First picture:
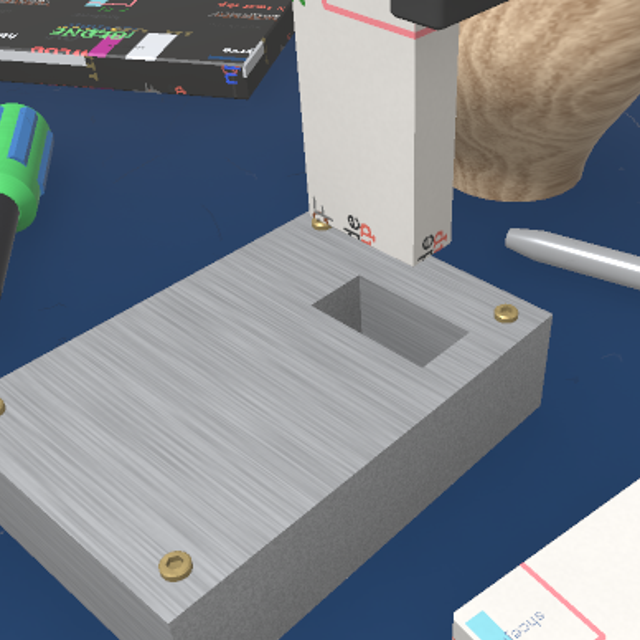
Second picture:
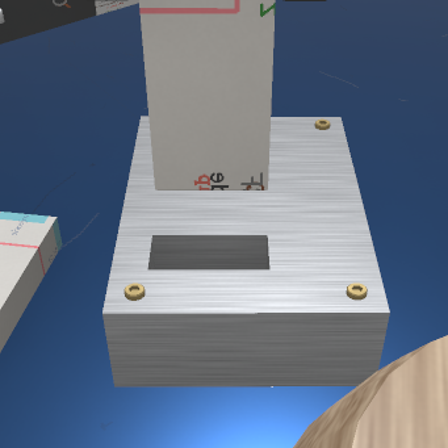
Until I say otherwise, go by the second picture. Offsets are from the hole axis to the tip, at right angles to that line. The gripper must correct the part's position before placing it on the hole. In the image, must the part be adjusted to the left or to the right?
To the left
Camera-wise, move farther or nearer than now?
Nearer
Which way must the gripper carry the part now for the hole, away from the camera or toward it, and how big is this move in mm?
Toward the camera, 1 mm.
